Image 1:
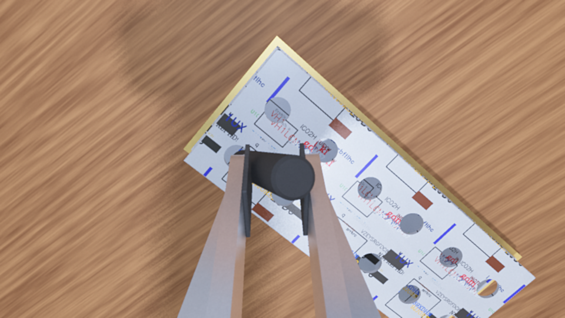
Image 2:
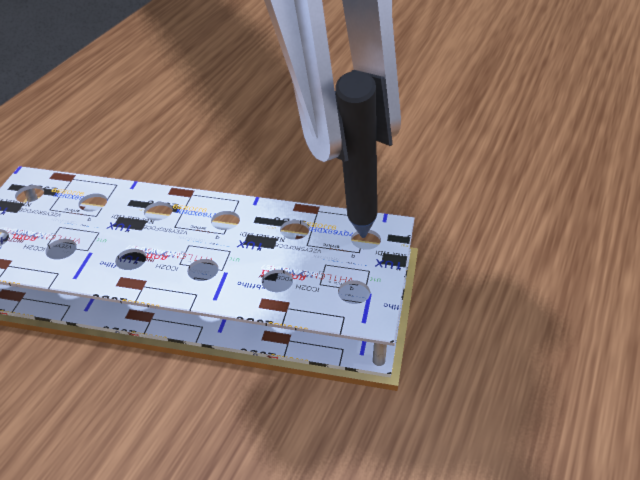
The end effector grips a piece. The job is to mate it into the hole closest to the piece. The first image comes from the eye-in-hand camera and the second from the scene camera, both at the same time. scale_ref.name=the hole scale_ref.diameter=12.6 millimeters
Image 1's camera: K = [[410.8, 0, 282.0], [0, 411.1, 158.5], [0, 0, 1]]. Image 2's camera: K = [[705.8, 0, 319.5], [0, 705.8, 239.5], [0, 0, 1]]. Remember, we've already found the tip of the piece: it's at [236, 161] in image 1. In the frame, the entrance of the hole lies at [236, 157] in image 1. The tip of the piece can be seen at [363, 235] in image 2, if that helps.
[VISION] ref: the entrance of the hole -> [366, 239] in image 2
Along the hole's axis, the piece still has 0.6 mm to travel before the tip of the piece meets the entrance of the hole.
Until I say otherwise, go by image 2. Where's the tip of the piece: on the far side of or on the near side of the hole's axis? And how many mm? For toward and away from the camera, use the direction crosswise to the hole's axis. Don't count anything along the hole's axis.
Far side, 2 mm
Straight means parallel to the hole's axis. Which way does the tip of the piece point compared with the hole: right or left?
Right
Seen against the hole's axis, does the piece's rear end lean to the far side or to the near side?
Near side
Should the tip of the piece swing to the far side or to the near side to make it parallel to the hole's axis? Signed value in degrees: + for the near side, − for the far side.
+20.6
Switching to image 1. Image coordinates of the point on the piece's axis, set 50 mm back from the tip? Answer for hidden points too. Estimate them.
[257, 167]
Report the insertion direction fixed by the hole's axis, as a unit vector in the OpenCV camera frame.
[-0.02, -0.31, 0.95]
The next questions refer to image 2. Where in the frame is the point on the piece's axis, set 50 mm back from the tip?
[360, 172]
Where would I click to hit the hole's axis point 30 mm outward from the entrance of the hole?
[369, 183]
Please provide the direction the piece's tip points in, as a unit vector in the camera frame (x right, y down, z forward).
[0.08, 0.45, 0.89]
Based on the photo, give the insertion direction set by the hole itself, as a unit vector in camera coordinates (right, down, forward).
[0.00, 0.73, 0.68]
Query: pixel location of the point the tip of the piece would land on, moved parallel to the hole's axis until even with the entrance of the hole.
[363, 236]
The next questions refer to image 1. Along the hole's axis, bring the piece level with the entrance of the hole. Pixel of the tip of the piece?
[237, 161]
